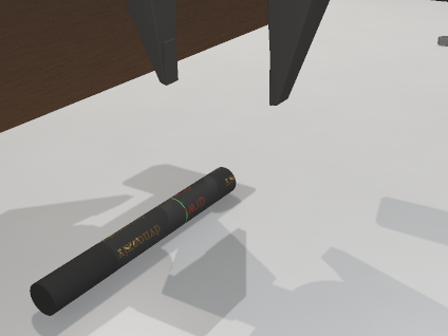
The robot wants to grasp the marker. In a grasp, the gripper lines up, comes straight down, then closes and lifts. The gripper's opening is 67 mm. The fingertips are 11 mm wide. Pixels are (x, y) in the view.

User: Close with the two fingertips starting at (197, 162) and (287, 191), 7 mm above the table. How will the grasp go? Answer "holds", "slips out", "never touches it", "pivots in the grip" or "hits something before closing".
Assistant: never touches it
